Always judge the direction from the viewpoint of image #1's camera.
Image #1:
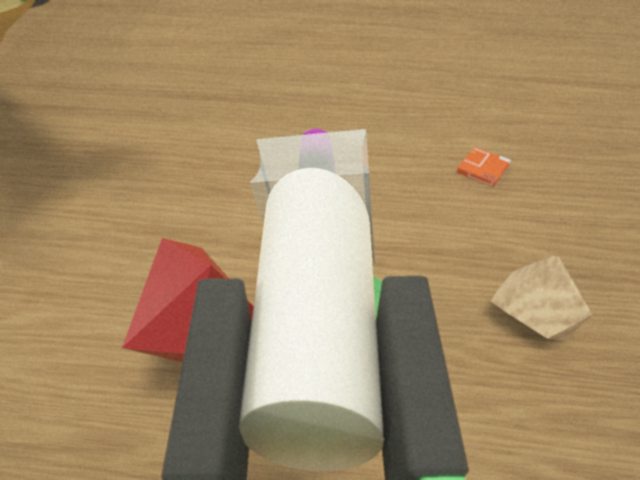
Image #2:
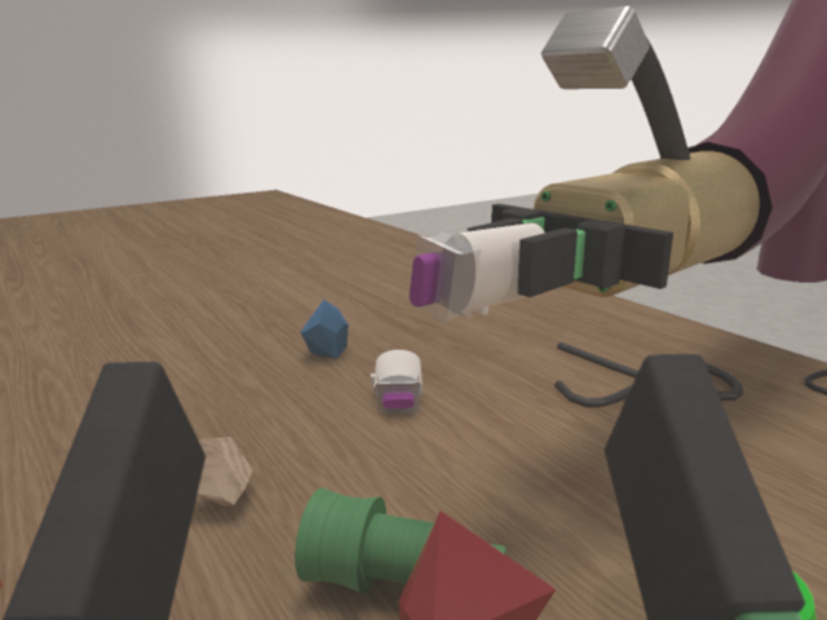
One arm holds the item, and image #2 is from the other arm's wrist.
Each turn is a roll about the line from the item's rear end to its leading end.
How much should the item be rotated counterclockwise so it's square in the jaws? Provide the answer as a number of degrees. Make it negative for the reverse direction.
-7
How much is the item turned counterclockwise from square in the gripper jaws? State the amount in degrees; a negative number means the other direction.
+7
